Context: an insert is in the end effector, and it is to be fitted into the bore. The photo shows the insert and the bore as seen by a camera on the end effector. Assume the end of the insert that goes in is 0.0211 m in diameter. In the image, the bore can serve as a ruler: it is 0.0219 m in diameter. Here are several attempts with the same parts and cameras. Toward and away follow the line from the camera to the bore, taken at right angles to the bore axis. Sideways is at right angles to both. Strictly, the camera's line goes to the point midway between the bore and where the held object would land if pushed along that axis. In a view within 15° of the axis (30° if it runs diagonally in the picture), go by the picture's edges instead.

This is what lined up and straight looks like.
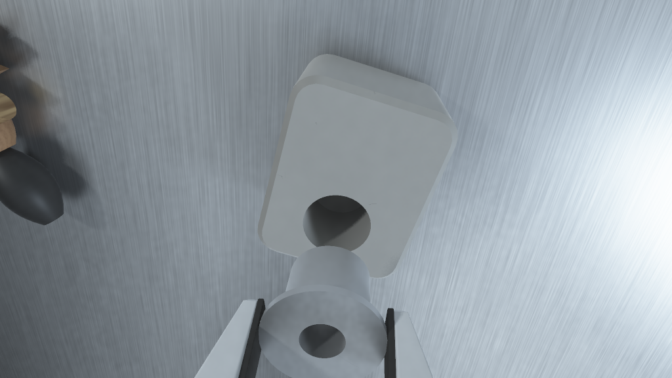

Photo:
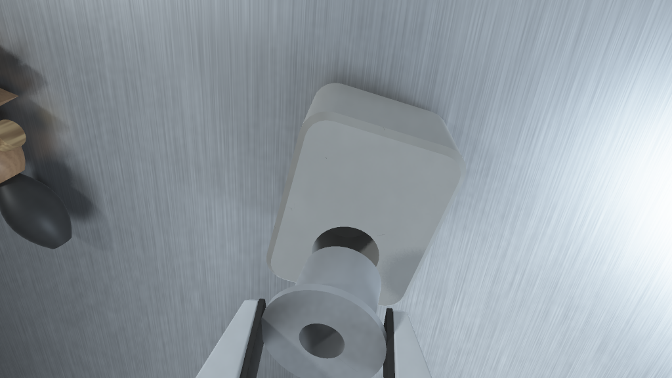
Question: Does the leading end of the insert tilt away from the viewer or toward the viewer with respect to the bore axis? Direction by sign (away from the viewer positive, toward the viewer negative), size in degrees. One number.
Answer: -1
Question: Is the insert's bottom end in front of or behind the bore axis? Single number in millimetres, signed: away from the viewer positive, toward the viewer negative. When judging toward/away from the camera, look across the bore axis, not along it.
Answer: -9.1
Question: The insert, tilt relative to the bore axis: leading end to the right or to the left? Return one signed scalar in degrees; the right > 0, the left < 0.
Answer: 9
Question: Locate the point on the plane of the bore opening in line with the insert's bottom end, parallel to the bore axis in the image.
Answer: (345, 231)
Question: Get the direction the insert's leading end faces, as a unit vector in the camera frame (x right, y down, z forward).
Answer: [0.21, -0.45, 0.87]

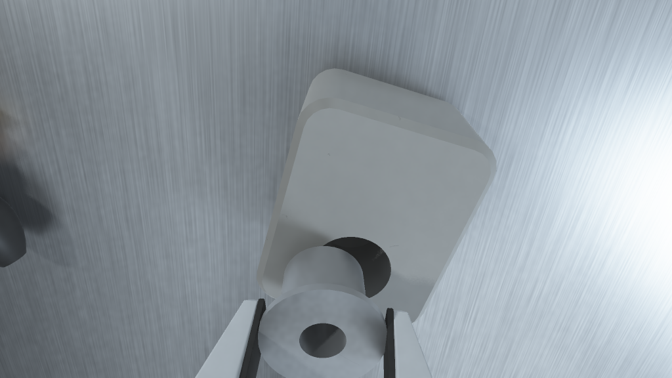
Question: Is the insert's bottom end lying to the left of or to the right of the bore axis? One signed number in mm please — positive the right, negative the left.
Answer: -7.2
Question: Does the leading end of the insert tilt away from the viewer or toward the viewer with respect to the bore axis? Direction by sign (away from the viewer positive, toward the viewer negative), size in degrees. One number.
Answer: 1
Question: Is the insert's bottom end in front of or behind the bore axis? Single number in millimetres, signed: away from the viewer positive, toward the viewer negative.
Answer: 0.3
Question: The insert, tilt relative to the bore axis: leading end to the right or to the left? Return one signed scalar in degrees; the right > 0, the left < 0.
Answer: -3
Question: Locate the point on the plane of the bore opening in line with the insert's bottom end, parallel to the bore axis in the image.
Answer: (324, 270)
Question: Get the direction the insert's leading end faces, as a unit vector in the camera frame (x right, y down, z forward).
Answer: [-0.02, -0.44, 0.90]

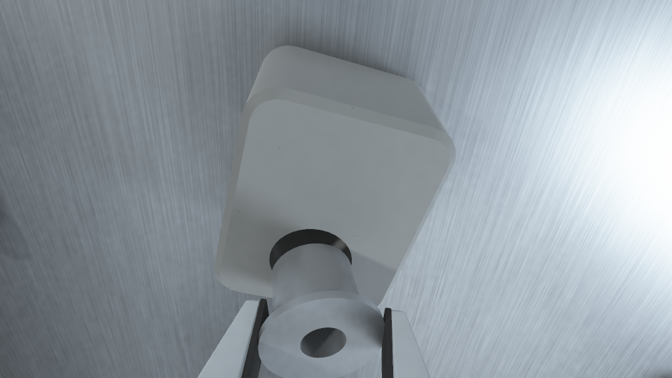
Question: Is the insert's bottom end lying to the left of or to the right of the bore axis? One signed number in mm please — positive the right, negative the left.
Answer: 0.3
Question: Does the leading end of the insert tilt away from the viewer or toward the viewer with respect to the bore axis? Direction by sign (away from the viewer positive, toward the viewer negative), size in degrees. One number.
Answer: 0
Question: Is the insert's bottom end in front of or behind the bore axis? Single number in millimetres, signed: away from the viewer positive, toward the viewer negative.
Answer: 2.0
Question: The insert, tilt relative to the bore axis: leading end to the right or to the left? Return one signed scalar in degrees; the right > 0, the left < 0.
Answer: -8
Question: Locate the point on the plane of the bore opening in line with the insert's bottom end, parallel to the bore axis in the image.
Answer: (311, 267)
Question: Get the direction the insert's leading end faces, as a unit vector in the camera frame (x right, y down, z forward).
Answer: [-0.17, -0.54, 0.82]

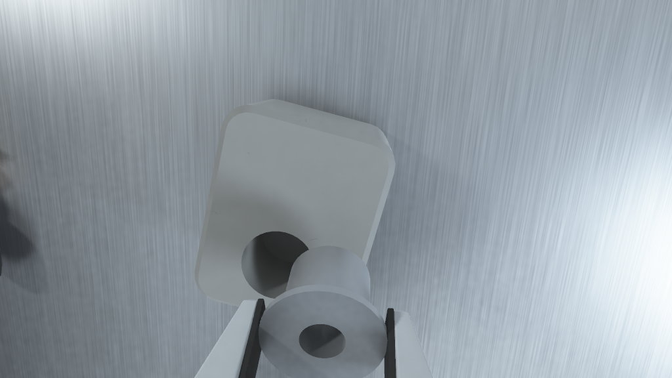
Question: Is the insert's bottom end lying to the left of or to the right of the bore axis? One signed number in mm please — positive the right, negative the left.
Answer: 15.1
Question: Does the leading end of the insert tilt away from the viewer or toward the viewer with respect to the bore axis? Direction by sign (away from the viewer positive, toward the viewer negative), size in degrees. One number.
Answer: -12
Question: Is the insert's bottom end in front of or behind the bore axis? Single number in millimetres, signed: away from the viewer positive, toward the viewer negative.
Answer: -7.2
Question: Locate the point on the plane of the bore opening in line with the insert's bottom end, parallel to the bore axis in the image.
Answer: (333, 259)
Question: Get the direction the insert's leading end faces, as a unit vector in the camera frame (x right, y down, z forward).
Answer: [0.07, -0.46, 0.89]

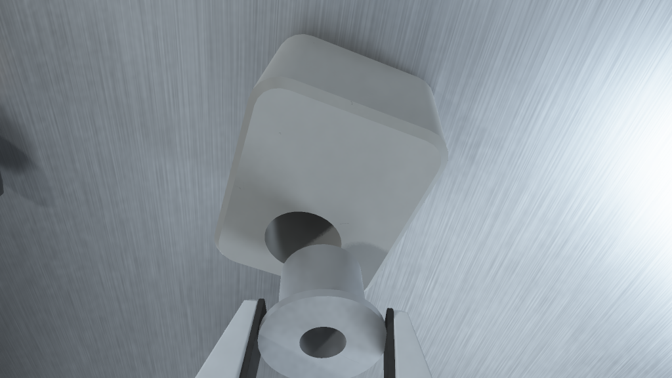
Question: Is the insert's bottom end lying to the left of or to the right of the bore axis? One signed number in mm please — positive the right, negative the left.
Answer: 6.6
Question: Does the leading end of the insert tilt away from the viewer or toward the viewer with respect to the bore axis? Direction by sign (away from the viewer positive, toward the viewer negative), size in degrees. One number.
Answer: 5
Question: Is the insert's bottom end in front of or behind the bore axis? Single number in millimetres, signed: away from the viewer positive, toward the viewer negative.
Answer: 0.8
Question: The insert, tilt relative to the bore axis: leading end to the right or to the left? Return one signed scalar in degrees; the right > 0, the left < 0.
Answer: -7
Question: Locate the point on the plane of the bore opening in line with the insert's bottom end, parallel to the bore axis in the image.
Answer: (325, 248)
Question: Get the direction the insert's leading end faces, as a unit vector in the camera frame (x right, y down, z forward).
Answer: [-0.04, -0.52, 0.86]

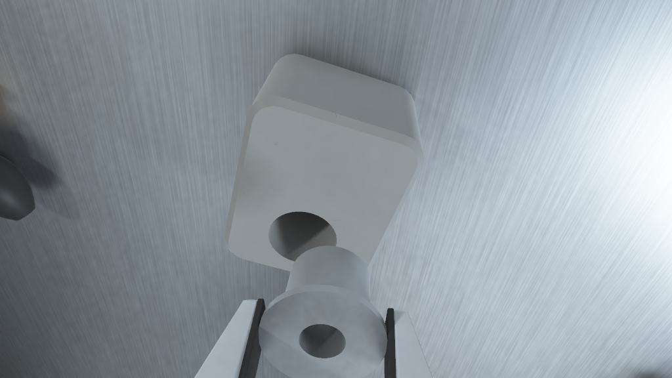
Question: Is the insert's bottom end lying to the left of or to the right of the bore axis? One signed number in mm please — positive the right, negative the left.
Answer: 9.7
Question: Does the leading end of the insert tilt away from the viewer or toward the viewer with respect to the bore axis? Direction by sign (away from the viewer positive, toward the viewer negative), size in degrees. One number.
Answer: 8
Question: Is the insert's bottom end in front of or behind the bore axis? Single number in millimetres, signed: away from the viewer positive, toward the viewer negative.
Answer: -8.0
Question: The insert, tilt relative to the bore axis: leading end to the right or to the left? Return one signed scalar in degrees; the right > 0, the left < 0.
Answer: 1
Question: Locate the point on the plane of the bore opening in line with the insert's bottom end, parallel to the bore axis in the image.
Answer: (336, 224)
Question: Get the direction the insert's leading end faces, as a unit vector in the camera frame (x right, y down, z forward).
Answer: [0.07, -0.46, 0.89]

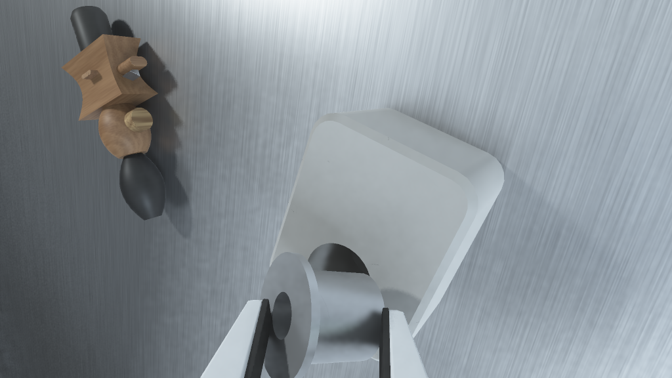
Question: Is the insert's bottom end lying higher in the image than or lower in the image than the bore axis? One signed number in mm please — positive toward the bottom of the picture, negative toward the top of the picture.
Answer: 11.1
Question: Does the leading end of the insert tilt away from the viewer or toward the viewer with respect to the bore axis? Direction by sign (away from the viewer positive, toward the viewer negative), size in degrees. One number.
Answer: -10
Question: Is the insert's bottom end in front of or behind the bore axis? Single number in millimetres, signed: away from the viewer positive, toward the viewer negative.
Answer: -7.7
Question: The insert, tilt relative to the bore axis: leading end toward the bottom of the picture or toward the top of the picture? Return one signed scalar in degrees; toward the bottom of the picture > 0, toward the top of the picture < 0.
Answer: 33
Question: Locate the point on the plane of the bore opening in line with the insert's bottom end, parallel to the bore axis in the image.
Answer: (379, 296)
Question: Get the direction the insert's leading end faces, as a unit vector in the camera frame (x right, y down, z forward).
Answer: [0.85, 0.16, 0.50]
